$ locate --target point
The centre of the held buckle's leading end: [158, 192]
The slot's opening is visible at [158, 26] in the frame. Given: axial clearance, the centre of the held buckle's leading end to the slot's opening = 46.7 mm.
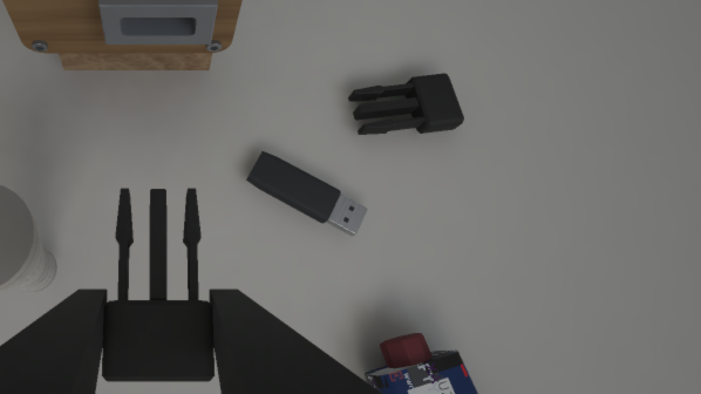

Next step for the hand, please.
It's lined up and straight, so push it straight in.

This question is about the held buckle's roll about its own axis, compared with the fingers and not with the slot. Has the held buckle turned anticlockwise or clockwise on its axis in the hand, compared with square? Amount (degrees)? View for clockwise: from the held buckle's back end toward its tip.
0°

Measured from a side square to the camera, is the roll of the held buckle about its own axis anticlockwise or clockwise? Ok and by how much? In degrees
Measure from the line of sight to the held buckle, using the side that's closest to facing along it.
0°
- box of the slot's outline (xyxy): [119, 17, 197, 35]
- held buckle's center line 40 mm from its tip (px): [158, 373]
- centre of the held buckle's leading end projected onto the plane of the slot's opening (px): [158, 26]
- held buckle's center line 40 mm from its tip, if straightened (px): [158, 373]
